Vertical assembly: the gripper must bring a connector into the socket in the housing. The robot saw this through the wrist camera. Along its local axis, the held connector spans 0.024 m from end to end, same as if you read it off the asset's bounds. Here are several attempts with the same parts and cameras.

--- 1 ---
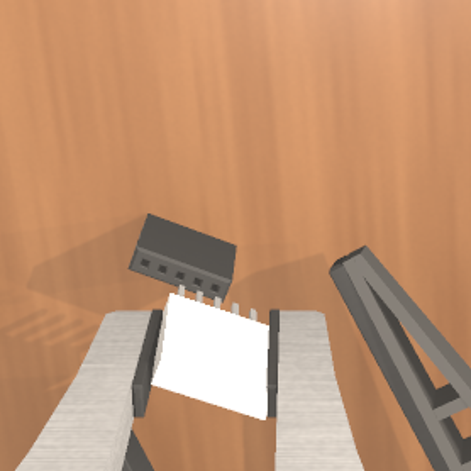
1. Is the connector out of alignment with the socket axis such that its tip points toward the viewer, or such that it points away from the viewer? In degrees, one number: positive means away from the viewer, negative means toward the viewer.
+2
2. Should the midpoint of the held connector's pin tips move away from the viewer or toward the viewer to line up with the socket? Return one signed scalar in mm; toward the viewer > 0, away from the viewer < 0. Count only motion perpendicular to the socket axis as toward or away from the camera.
+1
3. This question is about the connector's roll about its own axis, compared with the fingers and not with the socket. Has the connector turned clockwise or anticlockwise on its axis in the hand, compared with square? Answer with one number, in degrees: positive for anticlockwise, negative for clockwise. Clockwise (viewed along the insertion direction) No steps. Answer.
-22
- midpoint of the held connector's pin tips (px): [217, 299]
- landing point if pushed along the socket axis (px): [218, 289]
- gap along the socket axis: 3 mm

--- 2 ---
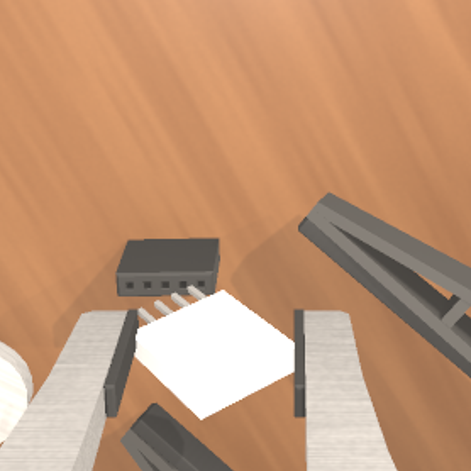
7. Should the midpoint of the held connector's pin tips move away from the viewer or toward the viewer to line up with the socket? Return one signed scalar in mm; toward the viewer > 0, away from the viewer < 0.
-2
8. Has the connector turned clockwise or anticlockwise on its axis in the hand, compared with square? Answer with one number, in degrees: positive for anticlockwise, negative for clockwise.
+9
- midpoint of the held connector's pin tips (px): [156, 303]
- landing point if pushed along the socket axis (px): [165, 273]
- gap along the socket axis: 9 mm

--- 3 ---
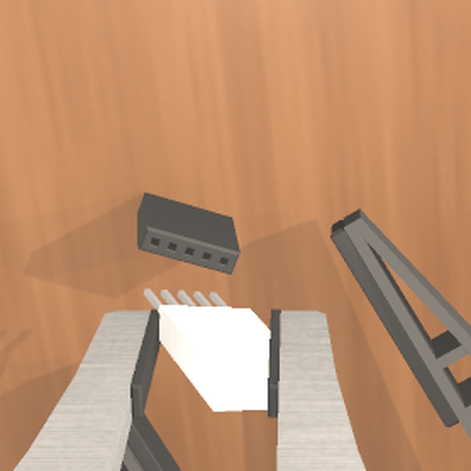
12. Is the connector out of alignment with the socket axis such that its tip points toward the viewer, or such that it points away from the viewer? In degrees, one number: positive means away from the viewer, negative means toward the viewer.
-8
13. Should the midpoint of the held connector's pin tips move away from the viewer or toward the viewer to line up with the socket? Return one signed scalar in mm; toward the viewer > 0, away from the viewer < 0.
+2
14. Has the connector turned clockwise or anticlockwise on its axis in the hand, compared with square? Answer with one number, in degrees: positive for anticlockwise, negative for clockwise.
-23
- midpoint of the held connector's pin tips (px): [180, 292]
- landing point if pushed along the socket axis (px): [177, 263]
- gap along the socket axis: 9 mm

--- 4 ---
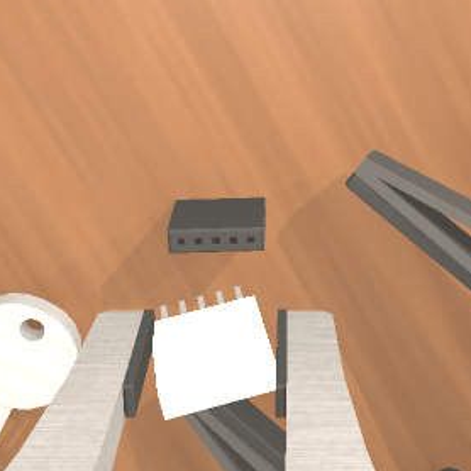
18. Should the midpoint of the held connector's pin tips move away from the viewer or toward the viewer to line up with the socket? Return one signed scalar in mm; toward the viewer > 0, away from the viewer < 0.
+3
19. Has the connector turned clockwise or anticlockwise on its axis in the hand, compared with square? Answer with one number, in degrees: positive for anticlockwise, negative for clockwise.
+11
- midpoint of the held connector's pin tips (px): [200, 298]
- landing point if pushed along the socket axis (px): [207, 259]
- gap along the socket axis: 13 mm

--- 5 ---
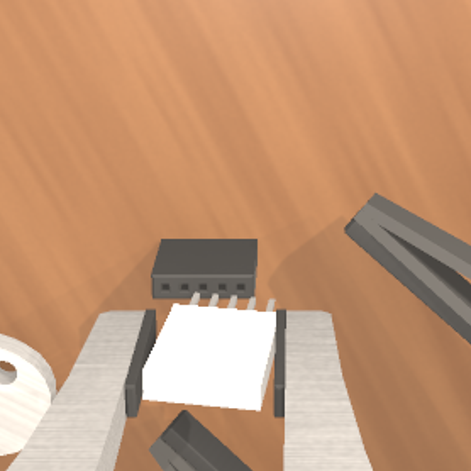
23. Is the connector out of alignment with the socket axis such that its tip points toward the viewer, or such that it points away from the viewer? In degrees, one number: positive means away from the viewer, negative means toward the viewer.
-1
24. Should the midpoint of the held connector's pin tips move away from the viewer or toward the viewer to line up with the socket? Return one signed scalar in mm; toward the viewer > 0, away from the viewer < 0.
+1
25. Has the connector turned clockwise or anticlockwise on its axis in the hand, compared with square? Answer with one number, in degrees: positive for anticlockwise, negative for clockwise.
-2
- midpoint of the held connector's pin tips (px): [234, 298]
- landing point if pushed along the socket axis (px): [234, 295]
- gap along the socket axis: 1 mm

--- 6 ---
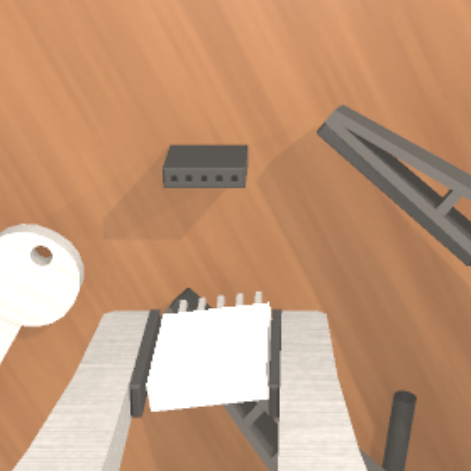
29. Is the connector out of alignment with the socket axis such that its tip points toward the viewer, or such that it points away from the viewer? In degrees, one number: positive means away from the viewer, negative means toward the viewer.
0
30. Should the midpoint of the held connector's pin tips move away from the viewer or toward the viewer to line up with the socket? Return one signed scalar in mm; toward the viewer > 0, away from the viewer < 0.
+2
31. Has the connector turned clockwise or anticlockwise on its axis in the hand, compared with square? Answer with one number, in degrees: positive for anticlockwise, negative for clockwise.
+7
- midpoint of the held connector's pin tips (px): [221, 298]
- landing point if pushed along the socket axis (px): [236, 193]
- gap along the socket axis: 39 mm

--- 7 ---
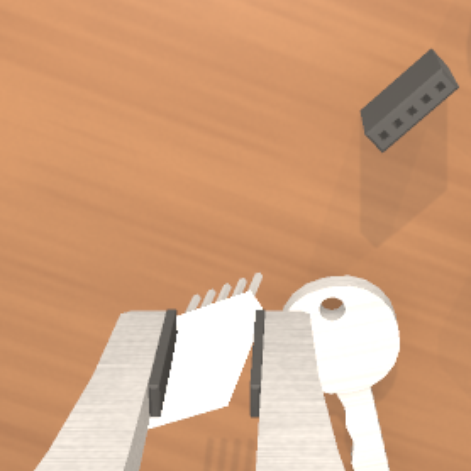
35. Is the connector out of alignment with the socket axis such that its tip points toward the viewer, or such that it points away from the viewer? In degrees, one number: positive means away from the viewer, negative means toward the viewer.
-12
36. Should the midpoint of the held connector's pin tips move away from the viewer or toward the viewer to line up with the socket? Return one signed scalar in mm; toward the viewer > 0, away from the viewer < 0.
+20
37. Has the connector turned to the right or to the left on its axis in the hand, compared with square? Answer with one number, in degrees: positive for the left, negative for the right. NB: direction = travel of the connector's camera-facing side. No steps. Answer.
+31
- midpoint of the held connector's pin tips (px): [227, 286]
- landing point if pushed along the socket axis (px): [232, 255]
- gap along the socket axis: 10 mm

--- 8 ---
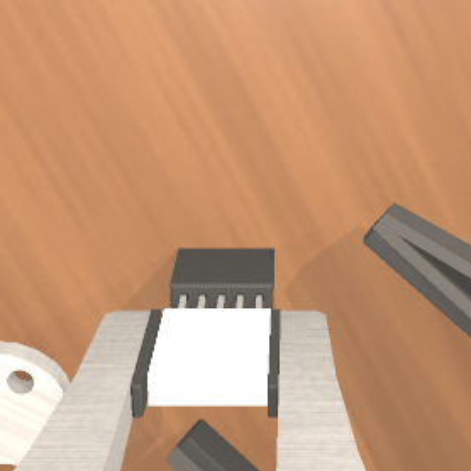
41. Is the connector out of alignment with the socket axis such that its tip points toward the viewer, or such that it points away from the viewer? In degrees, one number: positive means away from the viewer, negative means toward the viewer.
0
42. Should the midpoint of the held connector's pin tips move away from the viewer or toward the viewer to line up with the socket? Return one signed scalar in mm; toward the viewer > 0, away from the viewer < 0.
0
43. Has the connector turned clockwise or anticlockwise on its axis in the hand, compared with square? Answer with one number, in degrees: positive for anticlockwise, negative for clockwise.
0
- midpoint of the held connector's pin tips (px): [221, 298]
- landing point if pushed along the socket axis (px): [221, 297]
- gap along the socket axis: 0 mm
